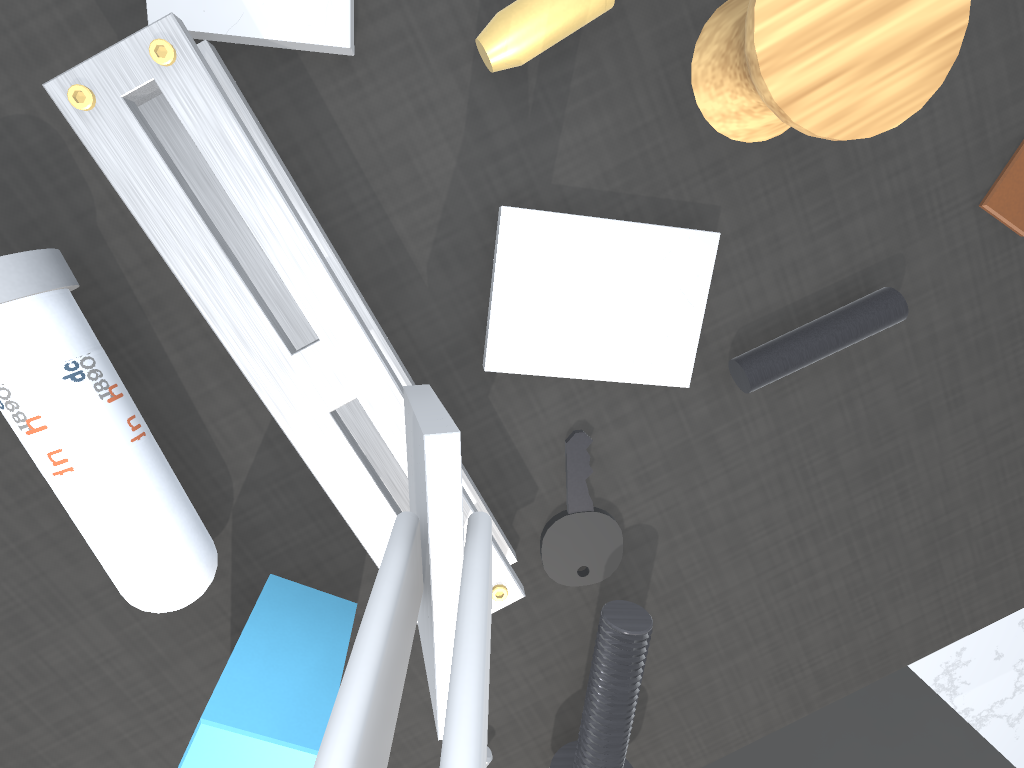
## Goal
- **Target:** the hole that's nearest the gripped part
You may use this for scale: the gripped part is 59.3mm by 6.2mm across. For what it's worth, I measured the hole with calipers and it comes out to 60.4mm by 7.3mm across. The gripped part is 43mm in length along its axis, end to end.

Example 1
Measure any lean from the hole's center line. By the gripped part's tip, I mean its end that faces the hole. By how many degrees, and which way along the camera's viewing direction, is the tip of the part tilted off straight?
5° away from the camera
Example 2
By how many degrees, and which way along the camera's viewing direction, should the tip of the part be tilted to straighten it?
5° toward the camera
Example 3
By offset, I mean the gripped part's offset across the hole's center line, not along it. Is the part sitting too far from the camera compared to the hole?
No
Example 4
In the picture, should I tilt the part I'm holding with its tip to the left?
No
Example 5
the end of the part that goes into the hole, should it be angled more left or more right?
right
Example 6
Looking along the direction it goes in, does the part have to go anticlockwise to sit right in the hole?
Yes
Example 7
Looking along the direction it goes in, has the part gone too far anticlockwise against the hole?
No
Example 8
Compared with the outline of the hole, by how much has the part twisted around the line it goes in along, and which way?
Clockwise, 27°.
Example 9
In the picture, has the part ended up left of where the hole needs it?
No
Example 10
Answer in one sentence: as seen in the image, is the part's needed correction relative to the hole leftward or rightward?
Its needed correction is leftward.
